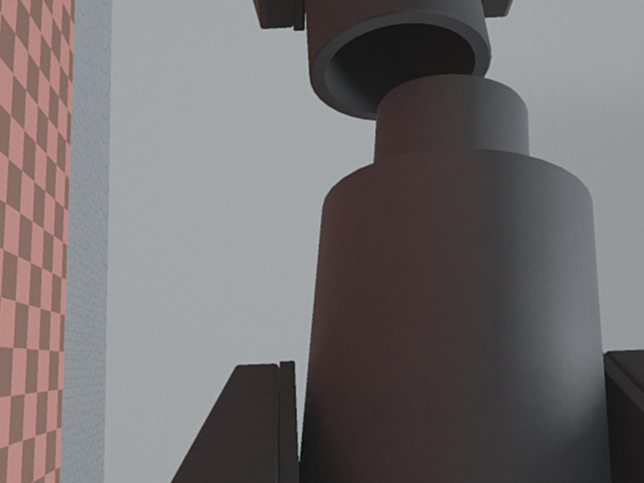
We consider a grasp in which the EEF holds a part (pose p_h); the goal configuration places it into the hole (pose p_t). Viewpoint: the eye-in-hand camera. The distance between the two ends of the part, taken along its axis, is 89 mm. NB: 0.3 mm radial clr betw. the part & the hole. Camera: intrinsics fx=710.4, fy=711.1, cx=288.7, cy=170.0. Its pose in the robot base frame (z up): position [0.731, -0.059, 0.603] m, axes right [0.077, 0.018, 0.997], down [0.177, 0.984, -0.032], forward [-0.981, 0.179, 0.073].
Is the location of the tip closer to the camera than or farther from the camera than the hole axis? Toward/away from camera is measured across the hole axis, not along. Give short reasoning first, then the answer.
Tip at (450, 110), hole at (399, 72)
Gap along the axis ≈ 6.5 mm
Pushed straight in, it lands at (445, 78)
Its miss has a component of 13.8 px farther from the camera
Scale that way ≈ 3.46 px/mm
Offset = 13.8 / 3.46 = 4.0 mm
Final answer: farther
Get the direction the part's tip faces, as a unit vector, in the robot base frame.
[-0.53, -0.83, 0.16]
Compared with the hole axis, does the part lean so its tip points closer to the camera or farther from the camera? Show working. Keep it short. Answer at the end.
If it were straight, the part would be seen about 57° from end-on
It's seen about 62° from end-on
Its tail end leans 62 - 57 = 5° farther from the camera, so its tip points closer to the camera
Final answer: closer
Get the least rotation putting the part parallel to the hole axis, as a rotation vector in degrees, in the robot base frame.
[6, -5, -7]
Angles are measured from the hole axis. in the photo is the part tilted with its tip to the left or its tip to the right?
right
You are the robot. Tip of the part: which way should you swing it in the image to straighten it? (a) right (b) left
b
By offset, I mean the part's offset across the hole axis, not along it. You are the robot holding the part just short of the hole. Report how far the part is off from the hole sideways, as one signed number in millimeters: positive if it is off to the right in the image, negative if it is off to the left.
+7.4 mm
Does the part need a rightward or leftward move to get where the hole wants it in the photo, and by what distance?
Leftward, 7.4 mm
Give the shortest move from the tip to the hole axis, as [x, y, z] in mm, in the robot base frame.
[1.1, -1.2, -8.2]
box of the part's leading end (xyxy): [380, 74, 523, 140]
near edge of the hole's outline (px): (389, 25)
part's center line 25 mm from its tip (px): (448, 255)
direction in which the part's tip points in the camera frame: [0.10, -0.92, 0.39]
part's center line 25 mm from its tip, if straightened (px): (474, 249)
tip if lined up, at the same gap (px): (403, 104)
